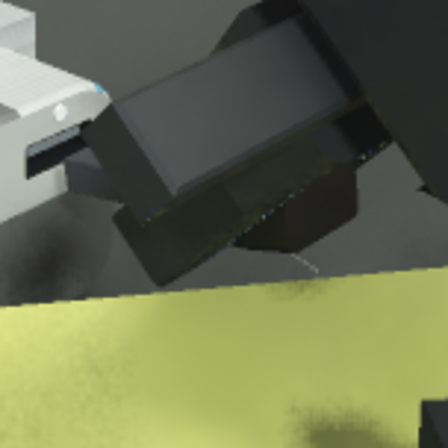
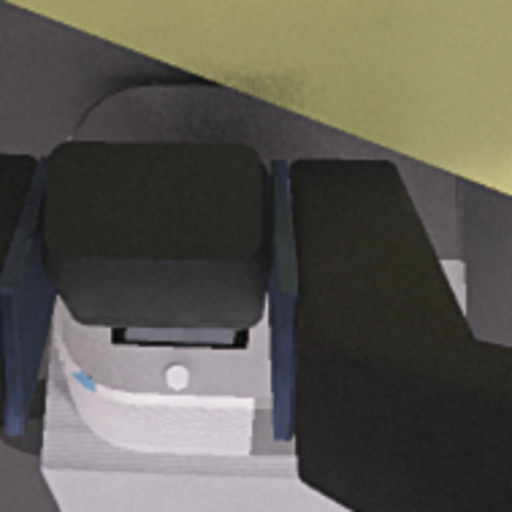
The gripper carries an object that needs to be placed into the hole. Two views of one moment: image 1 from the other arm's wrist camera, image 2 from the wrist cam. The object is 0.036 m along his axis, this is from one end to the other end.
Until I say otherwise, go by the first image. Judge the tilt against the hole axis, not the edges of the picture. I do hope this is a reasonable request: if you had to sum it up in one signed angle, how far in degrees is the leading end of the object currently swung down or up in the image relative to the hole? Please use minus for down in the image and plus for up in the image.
-8°

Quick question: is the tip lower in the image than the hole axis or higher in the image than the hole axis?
higher

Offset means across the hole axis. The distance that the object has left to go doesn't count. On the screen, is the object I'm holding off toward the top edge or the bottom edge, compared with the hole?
top

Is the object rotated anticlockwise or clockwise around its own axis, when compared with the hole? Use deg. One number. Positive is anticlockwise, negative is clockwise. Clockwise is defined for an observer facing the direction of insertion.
1

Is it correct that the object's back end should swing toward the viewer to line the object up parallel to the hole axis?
no

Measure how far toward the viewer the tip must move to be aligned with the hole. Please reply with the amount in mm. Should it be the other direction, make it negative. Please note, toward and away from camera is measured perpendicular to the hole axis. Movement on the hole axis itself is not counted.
0

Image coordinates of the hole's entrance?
(58, 148)

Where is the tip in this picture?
(96, 159)

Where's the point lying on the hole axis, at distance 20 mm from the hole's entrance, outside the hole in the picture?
(175, 198)

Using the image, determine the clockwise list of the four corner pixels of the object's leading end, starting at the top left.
(61, 158), (125, 127), (130, 159), (66, 191)

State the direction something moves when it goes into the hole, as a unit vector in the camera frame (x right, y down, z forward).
[-0.72, -0.31, 0.62]

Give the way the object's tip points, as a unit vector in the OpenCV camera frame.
[-0.71, -0.15, 0.69]

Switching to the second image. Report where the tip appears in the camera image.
(173, 303)

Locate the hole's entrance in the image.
(180, 322)

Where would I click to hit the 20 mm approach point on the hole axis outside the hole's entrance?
(174, 235)

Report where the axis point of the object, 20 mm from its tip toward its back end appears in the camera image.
(163, 254)

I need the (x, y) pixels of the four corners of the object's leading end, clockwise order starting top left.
(103, 276), (243, 278), (243, 330), (101, 327)

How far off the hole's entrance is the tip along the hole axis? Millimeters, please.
6 mm

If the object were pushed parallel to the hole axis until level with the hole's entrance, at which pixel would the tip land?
(175, 327)

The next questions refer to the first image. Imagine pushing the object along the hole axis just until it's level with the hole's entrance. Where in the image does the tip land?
(61, 144)

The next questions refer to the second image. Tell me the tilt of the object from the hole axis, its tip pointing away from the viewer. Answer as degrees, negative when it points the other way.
10

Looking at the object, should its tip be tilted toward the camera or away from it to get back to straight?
toward

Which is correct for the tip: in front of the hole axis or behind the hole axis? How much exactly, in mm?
0 mm
